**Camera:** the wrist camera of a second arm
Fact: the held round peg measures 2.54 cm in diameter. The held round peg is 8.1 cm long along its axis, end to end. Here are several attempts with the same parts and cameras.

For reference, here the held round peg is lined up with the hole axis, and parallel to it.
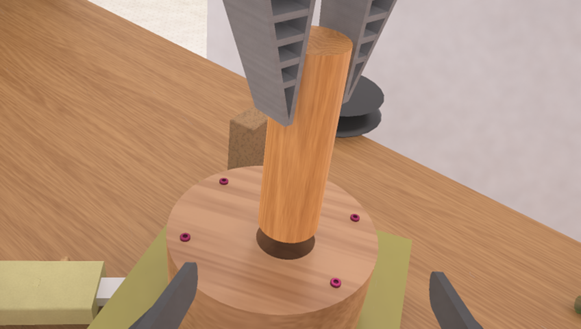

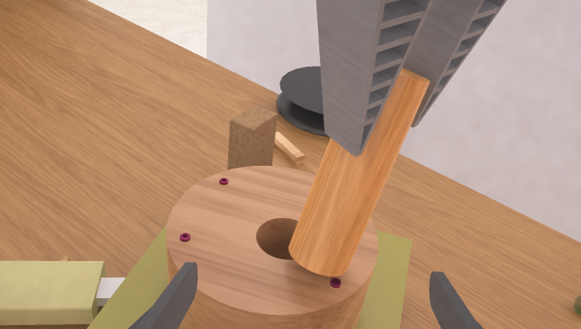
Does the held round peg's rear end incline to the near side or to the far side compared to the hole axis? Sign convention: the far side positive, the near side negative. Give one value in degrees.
+16
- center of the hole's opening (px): (285, 237)
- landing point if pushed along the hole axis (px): (316, 264)
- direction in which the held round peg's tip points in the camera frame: [-0.32, 0.88, 0.34]
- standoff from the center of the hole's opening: 4.3 mm

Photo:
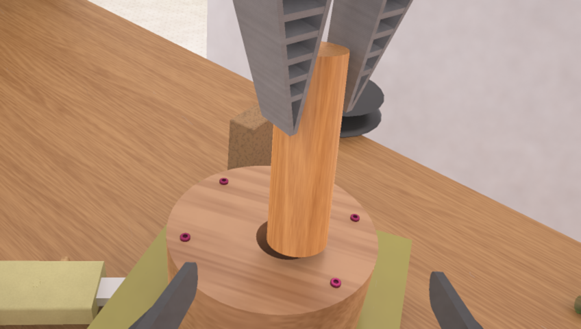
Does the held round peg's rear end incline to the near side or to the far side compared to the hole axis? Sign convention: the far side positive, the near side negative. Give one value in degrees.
+10
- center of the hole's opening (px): (285, 237)
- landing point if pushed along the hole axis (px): (295, 245)
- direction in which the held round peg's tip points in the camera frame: [-0.07, 0.90, 0.43]
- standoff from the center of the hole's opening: 3.8 mm

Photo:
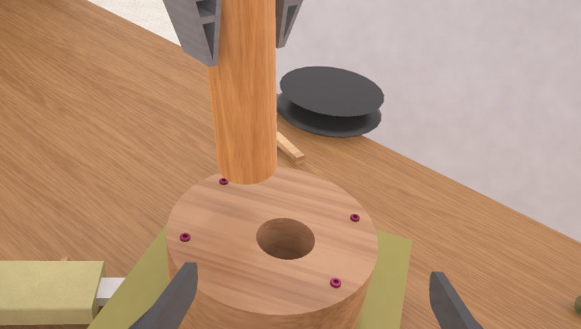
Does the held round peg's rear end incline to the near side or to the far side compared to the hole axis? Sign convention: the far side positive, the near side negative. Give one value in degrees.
-6
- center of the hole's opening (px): (285, 237)
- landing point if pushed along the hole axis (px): (244, 204)
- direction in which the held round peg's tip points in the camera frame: [-0.01, 0.75, 0.67]
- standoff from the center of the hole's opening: 23.1 mm

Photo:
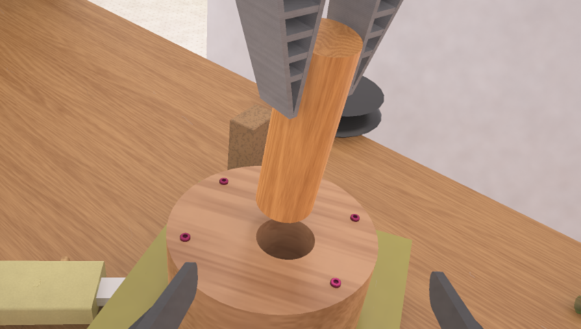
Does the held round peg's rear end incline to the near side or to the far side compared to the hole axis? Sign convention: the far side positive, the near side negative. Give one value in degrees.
-7
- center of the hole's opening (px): (285, 237)
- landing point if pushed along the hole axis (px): (282, 220)
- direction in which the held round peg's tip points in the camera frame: [-0.17, 0.72, 0.68]
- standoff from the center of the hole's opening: 11.6 mm

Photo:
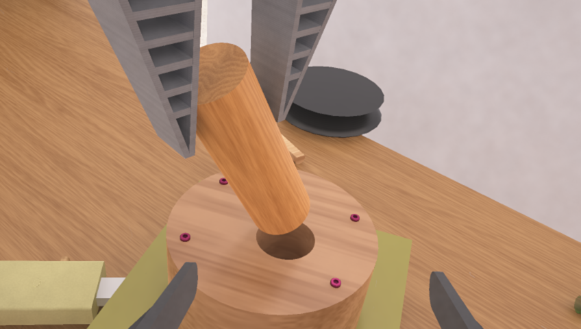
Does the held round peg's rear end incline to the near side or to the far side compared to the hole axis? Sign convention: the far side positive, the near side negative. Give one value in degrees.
-21
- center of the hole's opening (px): (285, 237)
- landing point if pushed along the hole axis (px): (277, 231)
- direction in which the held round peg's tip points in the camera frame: [0.25, 0.56, 0.79]
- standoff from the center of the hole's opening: 13.6 mm

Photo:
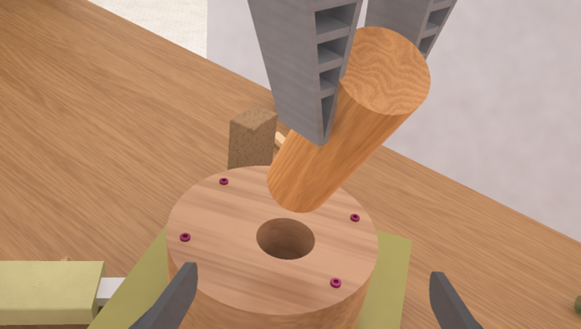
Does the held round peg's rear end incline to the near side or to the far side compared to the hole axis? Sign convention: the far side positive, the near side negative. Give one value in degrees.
-30
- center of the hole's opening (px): (285, 237)
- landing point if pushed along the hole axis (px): (289, 243)
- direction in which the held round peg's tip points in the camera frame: [-0.24, 0.37, 0.89]
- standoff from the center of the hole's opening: 33.5 mm

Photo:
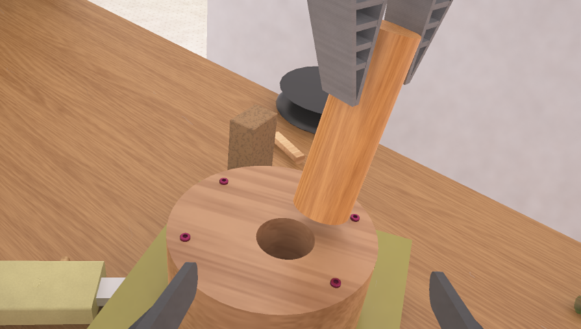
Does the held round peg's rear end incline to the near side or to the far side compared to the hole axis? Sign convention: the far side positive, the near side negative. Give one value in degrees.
+10
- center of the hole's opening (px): (285, 237)
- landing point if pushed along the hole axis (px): (317, 226)
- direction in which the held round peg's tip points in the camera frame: [-0.28, 0.86, 0.43]
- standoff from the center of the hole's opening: 11.4 mm
